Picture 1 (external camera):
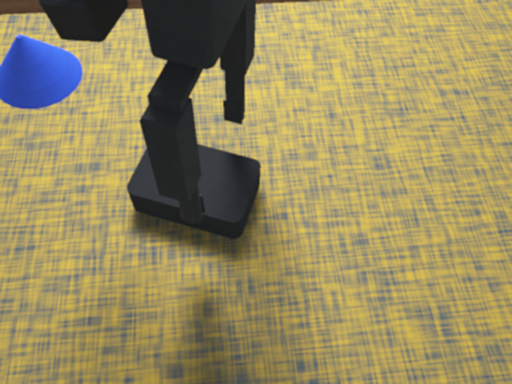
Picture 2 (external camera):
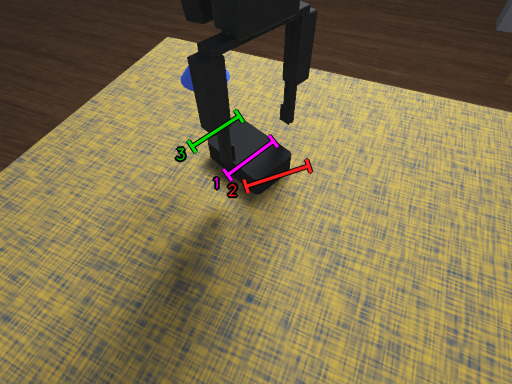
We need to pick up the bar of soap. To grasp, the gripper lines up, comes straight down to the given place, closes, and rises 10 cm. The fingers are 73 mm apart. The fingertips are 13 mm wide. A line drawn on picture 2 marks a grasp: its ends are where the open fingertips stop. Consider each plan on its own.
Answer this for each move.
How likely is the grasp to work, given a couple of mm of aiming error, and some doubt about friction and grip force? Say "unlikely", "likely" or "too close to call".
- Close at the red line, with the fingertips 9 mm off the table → unlikely
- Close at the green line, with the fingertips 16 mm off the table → unlikely
